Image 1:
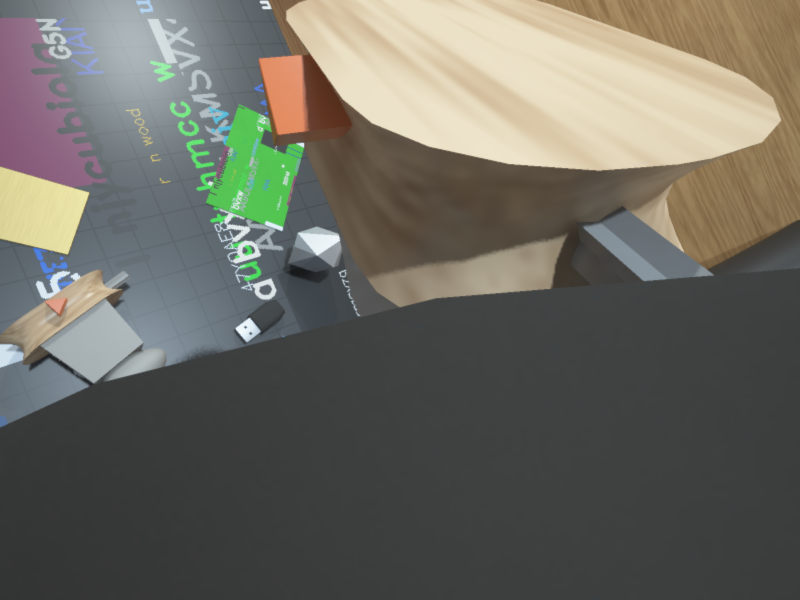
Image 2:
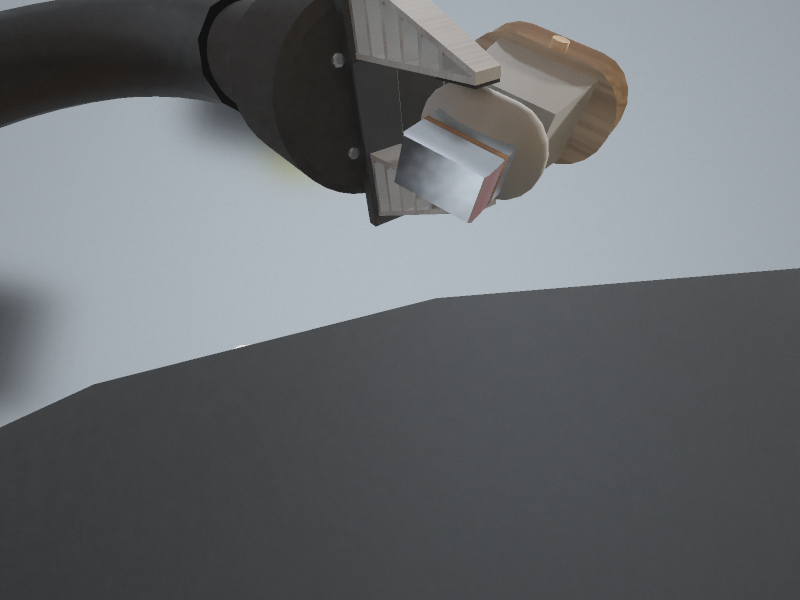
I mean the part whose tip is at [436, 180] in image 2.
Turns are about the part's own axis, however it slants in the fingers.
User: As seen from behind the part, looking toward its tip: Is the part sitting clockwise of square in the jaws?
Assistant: No
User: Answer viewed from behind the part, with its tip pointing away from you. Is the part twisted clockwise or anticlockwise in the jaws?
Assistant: Anticlockwise
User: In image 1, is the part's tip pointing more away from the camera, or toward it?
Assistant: Away
